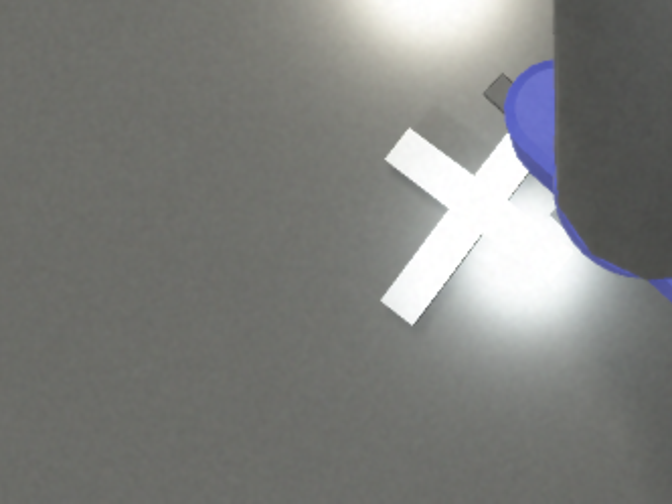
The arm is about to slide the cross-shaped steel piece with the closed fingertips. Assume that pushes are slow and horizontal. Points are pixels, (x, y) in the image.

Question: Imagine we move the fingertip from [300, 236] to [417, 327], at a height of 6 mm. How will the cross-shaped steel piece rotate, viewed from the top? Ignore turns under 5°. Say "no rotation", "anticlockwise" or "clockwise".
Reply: anticlockwise
